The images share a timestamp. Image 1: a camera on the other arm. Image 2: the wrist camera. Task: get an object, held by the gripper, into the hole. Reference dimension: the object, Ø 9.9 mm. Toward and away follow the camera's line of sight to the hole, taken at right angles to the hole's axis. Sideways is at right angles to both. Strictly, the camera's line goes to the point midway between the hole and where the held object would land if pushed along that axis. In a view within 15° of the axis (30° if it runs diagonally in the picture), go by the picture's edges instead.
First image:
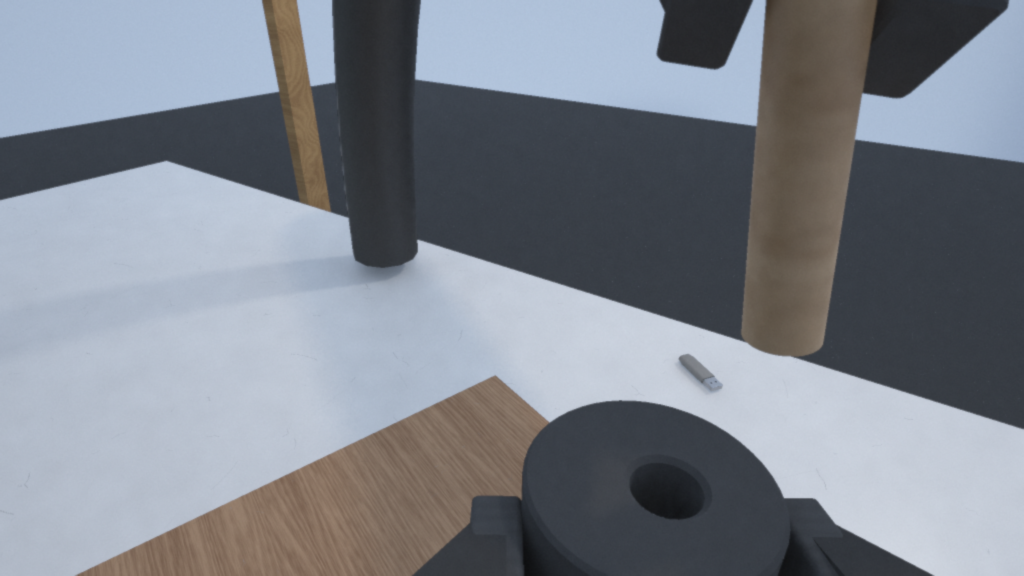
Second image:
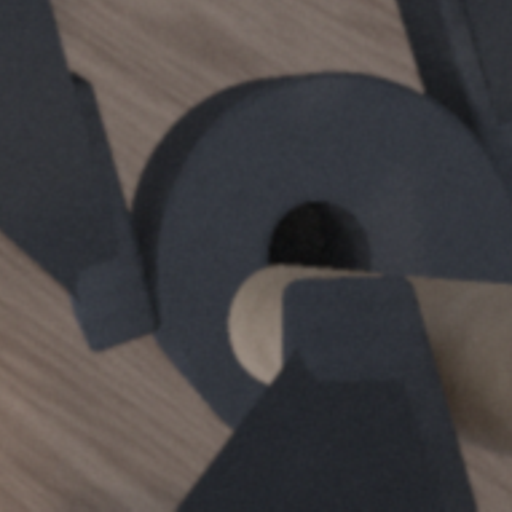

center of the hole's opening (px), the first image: [667, 485]
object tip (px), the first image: [781, 335]
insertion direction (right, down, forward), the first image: [-0.01, 0.90, 0.43]
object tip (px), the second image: [282, 325]
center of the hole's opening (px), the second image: [322, 257]
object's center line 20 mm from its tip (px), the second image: [375, 343]
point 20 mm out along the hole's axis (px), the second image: [373, 278]
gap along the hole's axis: 2.83 cm
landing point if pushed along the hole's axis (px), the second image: [224, 286]
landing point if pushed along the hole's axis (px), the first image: [738, 488]
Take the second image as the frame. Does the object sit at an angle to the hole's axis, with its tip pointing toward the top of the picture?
no
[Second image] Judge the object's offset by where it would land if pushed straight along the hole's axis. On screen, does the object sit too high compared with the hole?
No
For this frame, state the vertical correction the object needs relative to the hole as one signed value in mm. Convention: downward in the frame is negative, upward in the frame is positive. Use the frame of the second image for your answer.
+2.9 mm
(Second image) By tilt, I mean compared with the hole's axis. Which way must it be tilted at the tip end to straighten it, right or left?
right
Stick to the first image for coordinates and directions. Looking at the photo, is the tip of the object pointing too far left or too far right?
It's pointing too far right.
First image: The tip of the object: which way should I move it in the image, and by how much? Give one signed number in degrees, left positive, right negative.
7°
